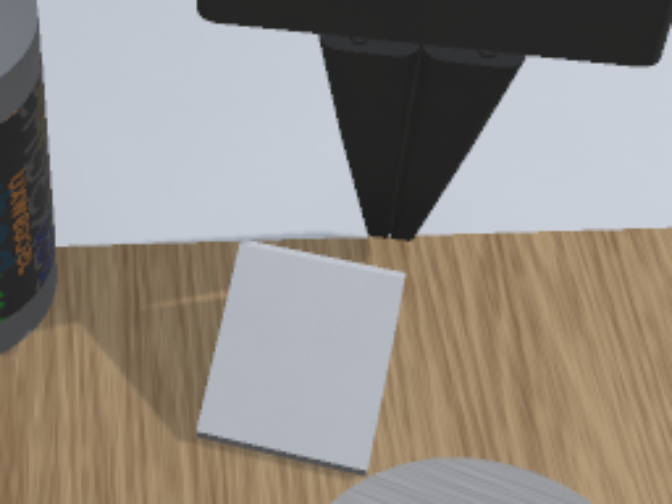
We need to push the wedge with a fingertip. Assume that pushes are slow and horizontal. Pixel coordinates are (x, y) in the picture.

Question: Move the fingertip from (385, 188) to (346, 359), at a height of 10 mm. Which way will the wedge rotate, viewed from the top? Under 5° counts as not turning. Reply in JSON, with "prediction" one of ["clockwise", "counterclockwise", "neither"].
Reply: {"prediction": "clockwise"}
